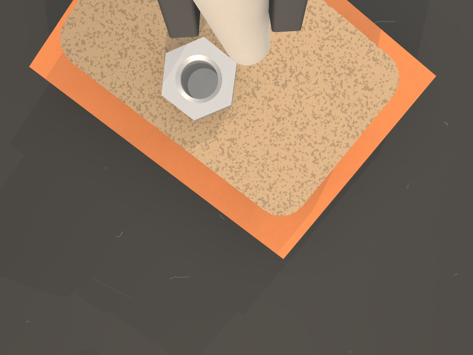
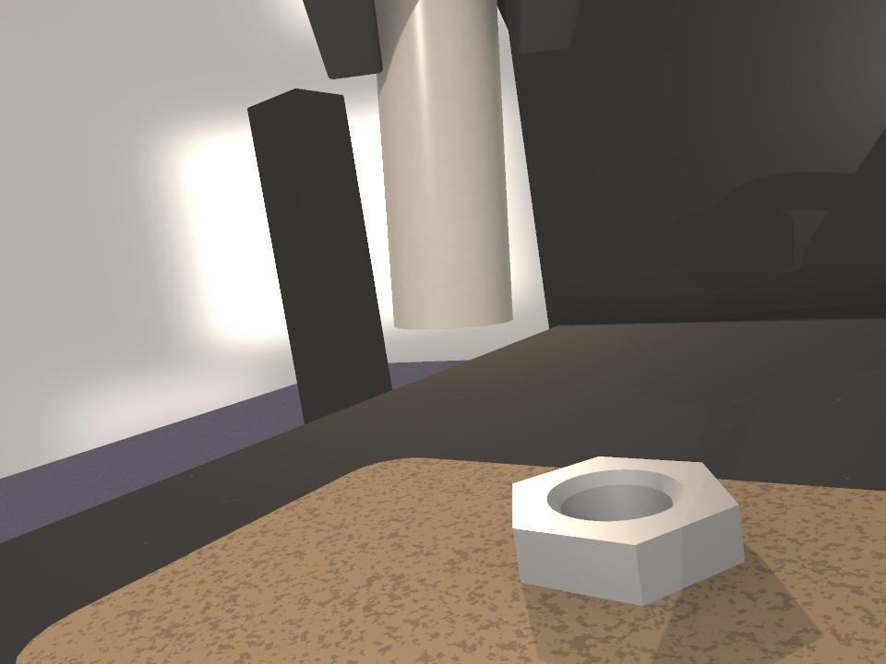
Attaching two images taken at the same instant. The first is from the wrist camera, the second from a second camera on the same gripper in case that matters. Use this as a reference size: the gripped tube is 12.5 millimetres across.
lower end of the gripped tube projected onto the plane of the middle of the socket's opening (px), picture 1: [245, 58]
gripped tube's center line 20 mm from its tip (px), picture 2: [441, 127]
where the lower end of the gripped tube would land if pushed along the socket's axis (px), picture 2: [486, 538]
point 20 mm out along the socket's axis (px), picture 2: [592, 329]
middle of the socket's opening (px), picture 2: [613, 493]

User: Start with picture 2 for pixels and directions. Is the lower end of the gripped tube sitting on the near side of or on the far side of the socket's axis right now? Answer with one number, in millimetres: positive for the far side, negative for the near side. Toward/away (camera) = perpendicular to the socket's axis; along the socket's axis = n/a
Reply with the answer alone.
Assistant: -9.2

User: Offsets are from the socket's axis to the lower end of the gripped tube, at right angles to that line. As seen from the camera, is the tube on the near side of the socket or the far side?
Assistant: near
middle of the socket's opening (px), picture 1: [198, 79]
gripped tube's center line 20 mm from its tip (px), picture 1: [241, 21]
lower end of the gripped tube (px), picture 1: [247, 41]
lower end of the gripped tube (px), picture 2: [453, 322]
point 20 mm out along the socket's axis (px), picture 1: [190, 70]

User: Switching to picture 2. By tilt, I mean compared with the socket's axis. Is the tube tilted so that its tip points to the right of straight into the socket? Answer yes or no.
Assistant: no
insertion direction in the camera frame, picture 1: [0.01, -0.15, 0.99]
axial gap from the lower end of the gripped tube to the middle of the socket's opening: 24.0 mm
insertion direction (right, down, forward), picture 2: [0.15, 0.98, 0.11]
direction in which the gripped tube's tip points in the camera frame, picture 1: [0.10, -0.15, 0.98]

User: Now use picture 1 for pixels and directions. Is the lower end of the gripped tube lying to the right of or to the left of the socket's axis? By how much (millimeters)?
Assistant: 16.2 mm right
